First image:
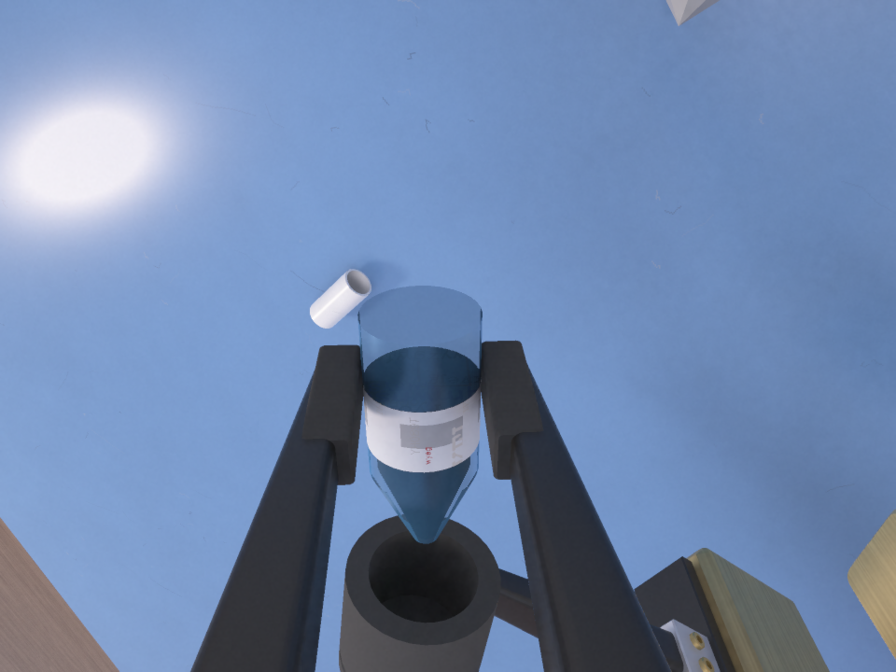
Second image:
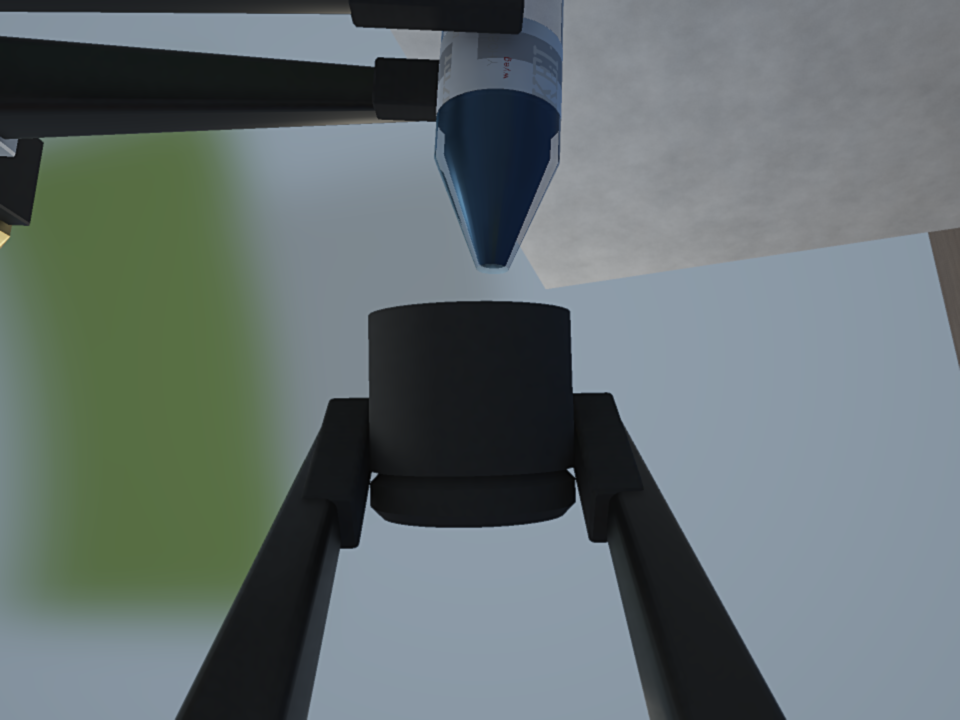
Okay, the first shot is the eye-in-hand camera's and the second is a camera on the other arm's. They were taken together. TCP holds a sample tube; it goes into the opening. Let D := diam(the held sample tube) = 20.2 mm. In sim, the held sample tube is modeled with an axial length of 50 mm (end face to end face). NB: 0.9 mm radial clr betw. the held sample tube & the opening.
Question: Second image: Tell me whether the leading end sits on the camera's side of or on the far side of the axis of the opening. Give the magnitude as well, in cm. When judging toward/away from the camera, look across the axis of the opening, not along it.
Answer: 0.0 cm
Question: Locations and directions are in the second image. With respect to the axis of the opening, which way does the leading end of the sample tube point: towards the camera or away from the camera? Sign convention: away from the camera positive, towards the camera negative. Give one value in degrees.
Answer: -8
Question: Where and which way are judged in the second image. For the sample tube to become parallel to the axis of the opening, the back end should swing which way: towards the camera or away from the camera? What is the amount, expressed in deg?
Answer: 8 degrees towards
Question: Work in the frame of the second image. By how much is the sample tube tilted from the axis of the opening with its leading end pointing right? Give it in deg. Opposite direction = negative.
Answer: -4
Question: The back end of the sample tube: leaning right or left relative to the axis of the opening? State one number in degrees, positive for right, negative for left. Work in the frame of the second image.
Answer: 4
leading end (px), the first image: (425, 534)
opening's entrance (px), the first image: (423, 573)
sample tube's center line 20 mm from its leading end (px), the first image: (423, 455)
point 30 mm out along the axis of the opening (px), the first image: (442, 463)
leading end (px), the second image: (492, 269)
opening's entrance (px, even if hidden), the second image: (469, 315)
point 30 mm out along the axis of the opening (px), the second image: (465, 125)
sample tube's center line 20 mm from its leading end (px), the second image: (497, 149)
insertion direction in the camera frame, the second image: [0.02, 1.00, -0.07]
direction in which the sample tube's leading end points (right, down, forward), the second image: [-0.04, 0.98, -0.20]
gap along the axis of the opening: 0.7 cm
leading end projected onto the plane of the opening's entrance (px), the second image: (493, 315)
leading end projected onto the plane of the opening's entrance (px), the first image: (421, 557)
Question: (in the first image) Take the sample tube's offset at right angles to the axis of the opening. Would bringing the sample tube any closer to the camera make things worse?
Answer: No
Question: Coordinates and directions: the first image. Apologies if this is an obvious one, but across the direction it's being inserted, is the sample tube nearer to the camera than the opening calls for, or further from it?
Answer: further
